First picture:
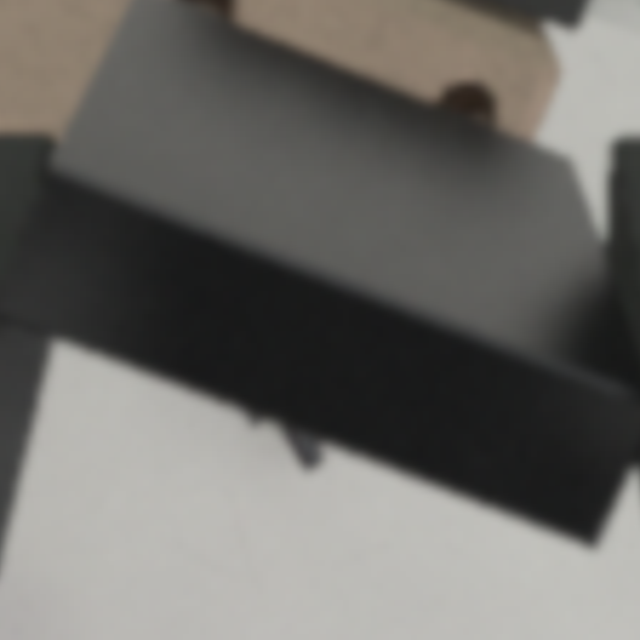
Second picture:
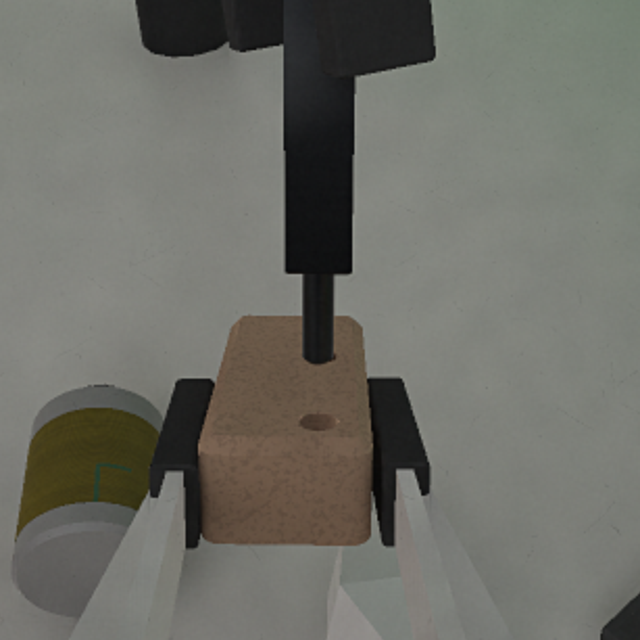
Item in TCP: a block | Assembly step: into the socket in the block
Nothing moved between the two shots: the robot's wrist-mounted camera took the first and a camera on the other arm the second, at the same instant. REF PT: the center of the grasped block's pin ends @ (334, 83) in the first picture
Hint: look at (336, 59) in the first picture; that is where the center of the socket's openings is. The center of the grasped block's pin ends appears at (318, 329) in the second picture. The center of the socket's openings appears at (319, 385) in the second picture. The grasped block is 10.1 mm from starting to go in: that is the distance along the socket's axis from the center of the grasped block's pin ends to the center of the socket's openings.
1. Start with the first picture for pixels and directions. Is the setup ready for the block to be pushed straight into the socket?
Yes. It's lined up and straight, so slide it straight in.
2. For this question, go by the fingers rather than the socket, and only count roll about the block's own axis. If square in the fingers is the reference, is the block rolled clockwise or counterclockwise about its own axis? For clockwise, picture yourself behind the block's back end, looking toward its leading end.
clockwise
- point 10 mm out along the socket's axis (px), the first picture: (336, 83)
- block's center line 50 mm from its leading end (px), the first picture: (330, 238)
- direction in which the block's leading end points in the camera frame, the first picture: [-0.03, -0.12, 0.99]
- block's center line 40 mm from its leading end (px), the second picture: (320, 86)
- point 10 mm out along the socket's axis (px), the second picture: (319, 330)
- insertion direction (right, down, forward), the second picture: [0.00, 0.96, 0.27]
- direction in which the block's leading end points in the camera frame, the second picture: [0.00, 0.96, 0.27]
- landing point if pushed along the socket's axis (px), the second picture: (318, 385)
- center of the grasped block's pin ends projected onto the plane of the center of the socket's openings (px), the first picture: (334, 60)
